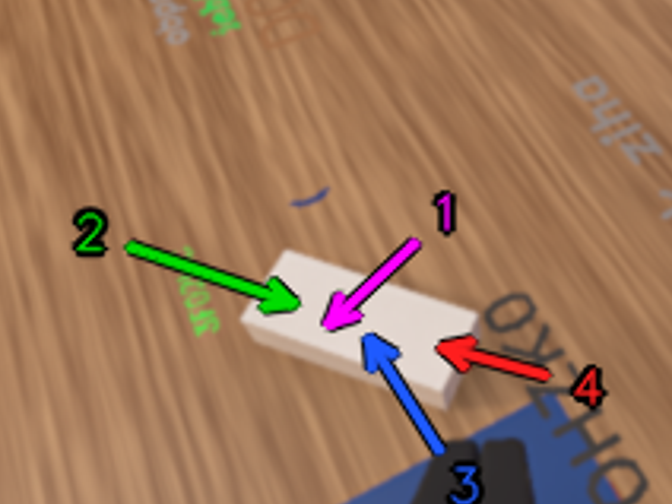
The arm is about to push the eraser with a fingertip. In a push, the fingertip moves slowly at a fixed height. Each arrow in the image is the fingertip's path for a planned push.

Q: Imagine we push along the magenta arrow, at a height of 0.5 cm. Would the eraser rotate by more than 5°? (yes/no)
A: yes
